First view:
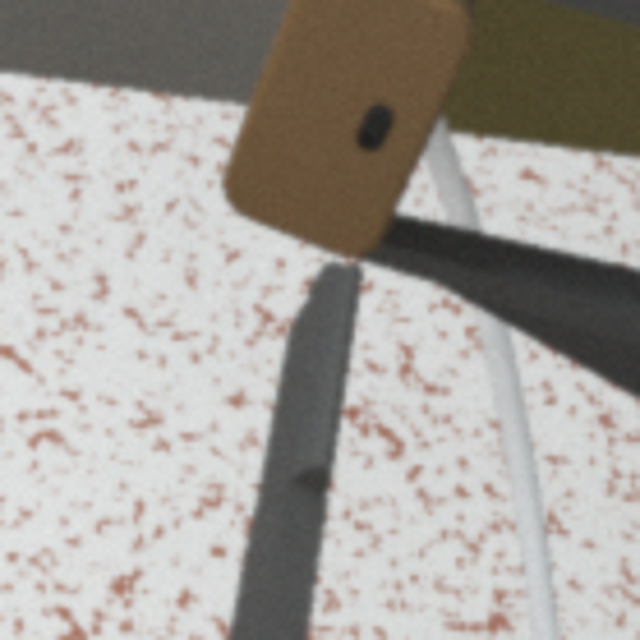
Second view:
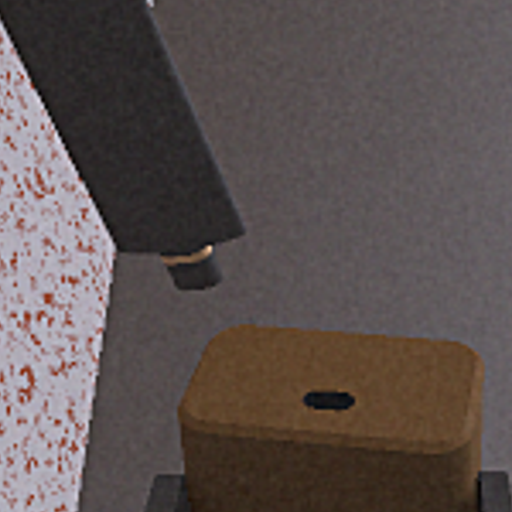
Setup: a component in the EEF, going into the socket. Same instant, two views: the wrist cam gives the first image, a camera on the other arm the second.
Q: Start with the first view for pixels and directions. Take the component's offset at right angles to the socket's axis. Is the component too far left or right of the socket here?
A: left
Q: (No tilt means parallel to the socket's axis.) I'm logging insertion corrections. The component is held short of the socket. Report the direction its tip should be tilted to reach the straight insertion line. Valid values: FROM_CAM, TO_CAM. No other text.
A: FROM_CAM
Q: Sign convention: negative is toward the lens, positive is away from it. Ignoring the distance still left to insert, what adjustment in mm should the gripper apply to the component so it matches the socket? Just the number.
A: -11.0
